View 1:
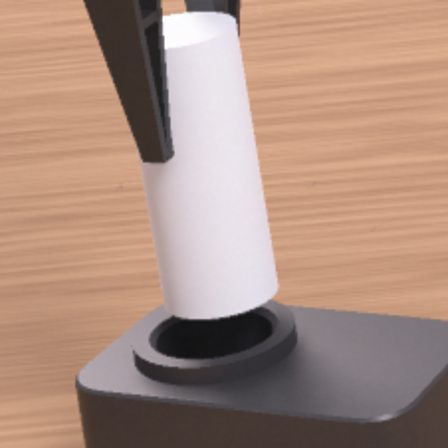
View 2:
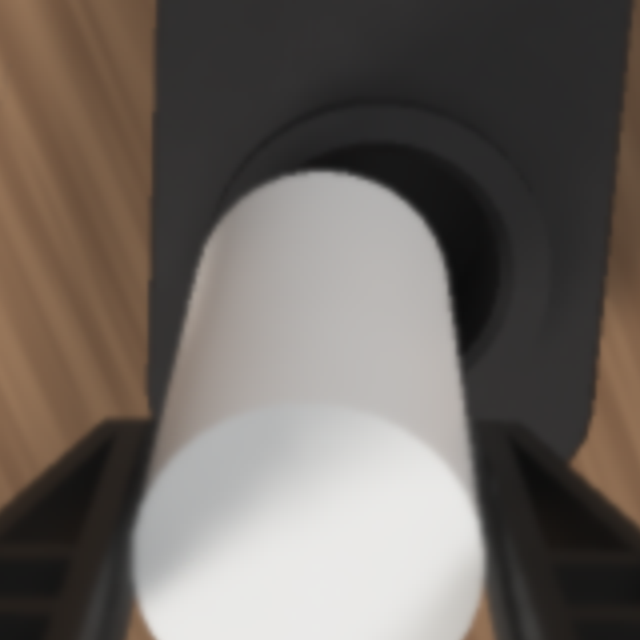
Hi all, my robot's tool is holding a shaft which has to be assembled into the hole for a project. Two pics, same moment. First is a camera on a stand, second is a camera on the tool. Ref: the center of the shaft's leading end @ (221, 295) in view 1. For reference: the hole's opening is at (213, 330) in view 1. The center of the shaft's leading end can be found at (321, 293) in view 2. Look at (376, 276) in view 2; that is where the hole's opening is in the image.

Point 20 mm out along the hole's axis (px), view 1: (200, 237)
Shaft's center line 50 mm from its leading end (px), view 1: (181, 58)
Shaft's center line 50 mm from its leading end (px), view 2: (308, 528)
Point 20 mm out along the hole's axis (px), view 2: (383, 340)
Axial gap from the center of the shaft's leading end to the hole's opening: 5 mm
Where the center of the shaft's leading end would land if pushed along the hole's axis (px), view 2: (321, 277)
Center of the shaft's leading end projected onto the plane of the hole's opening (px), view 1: (224, 319)
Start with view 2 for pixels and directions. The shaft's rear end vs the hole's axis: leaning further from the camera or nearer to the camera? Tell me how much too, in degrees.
Further, 2°
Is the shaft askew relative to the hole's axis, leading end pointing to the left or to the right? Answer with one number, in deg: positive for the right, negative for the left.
+1
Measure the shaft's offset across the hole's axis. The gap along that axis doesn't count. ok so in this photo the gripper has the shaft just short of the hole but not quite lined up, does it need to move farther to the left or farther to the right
farther to the right
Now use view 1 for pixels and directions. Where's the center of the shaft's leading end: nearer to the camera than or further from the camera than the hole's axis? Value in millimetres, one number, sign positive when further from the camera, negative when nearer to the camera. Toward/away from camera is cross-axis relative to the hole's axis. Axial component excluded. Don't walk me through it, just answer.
+5
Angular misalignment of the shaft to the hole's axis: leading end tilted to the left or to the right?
Right
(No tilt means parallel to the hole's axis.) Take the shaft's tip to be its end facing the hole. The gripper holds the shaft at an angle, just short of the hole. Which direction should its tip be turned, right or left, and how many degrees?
Left, 2 degrees
